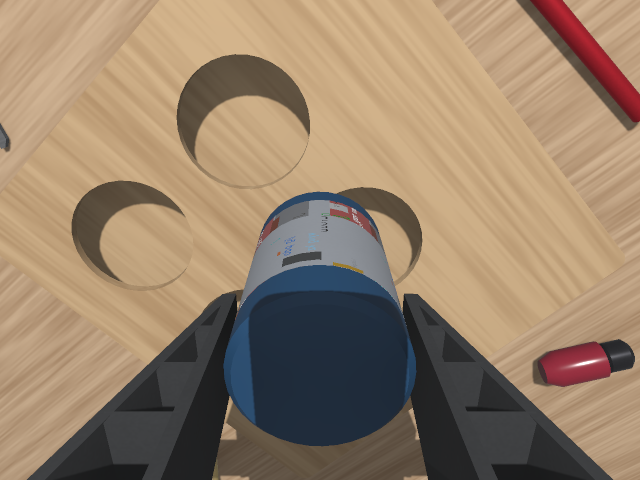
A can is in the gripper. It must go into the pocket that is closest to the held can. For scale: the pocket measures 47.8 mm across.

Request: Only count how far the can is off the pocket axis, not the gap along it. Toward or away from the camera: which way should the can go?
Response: Away from the camera
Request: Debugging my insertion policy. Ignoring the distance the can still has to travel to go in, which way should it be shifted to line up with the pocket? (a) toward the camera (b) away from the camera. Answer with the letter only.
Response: b
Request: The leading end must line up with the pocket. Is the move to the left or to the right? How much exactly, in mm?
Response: 16.5 mm right
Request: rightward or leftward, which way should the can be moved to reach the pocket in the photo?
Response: rightward
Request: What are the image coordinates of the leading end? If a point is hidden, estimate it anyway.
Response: x=319, y=247
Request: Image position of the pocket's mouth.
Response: x=362, y=244
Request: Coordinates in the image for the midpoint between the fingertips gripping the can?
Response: x=320, y=320
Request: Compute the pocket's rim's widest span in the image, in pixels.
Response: 120
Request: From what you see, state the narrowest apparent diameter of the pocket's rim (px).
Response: 108
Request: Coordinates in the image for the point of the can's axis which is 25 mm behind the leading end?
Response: x=319, y=279
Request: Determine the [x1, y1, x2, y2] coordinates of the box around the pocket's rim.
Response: [303, 187, 422, 295]
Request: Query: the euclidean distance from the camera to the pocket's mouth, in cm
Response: 18.9 cm
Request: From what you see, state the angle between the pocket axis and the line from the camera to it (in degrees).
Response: 25.0
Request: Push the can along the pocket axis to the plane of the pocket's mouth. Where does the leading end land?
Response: x=319, y=238
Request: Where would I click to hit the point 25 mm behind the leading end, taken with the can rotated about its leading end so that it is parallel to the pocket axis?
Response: x=319, y=279
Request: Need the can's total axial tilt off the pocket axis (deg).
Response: 0.0
